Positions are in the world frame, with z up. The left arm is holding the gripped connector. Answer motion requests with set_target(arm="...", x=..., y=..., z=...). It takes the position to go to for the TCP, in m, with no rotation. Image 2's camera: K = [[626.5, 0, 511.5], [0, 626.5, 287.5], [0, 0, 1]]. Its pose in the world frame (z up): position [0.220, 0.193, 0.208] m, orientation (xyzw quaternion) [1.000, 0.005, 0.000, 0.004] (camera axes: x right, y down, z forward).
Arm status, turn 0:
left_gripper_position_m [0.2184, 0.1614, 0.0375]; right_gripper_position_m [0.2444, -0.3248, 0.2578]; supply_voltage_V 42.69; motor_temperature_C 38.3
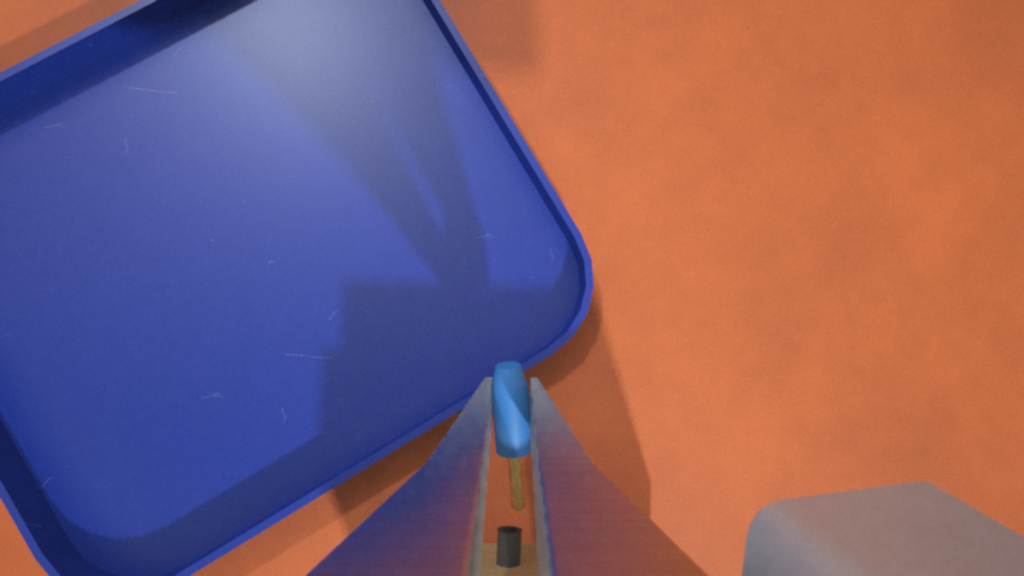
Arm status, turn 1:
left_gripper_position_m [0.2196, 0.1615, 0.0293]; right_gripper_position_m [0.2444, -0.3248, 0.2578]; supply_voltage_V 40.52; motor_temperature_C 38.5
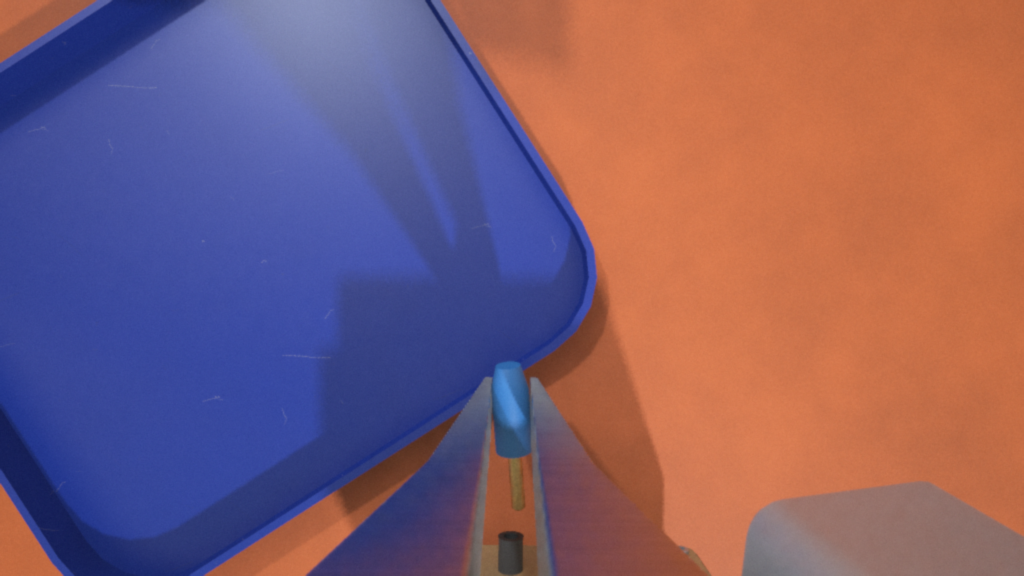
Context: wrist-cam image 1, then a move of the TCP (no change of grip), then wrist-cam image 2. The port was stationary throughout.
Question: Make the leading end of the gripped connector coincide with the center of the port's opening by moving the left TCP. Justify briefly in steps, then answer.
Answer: Now at [0.2196, 0.1615, 0.0293]
Move by [-0.0022, -0.0070, 0.0027]
x: 0.2196 - 0.0022 = 0.2174
y: 0.1615 - 0.0070 = 0.1545
z: 0.0293 + 0.0027 = 0.0320
=> set_target(arm="left", x=0.2174, y=0.1545, z=0.0320)

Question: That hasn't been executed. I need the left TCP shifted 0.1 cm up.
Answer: set_target(arm="left", x=0.2196, y=0.1615, z=0.0303)
